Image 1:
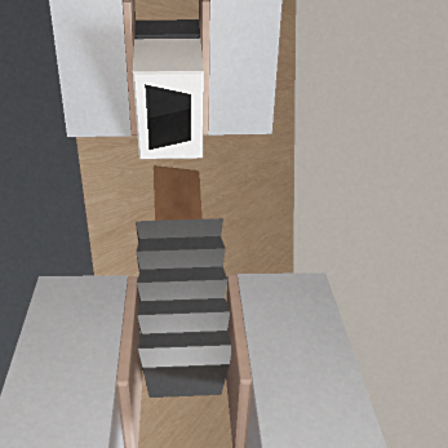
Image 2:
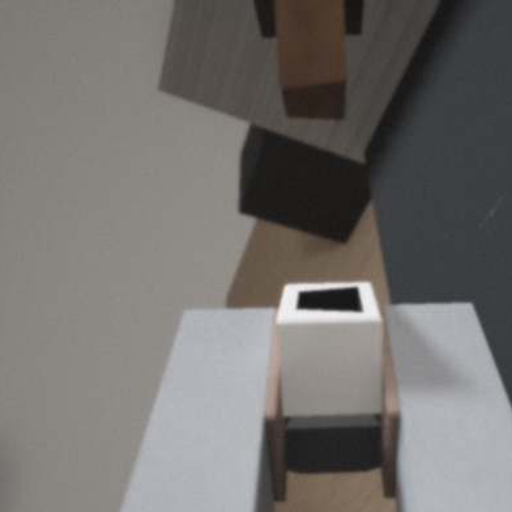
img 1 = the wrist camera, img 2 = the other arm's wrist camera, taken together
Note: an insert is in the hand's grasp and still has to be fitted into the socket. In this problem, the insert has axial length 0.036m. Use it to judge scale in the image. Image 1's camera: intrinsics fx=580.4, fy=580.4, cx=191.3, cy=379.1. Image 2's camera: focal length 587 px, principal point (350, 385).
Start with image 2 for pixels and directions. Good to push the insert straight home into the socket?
Not yet. Tilt the insert's tail end 20° to the near side, pivoting on its leading end. Shift the insert 1.1 mm right and 1.9 mm to the far side. Then slide it straight in.
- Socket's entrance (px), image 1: (169, 118)
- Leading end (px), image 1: (176, 185)
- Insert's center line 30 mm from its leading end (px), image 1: (184, 348)
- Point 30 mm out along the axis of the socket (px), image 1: (170, 214)
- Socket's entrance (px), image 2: (329, 299)
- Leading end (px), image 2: (314, 103)
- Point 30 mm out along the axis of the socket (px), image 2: (321, 55)
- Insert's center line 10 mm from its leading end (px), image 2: (309, 16)
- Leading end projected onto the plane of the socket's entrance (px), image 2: (321, 303)
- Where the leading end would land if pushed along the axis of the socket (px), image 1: (174, 109)
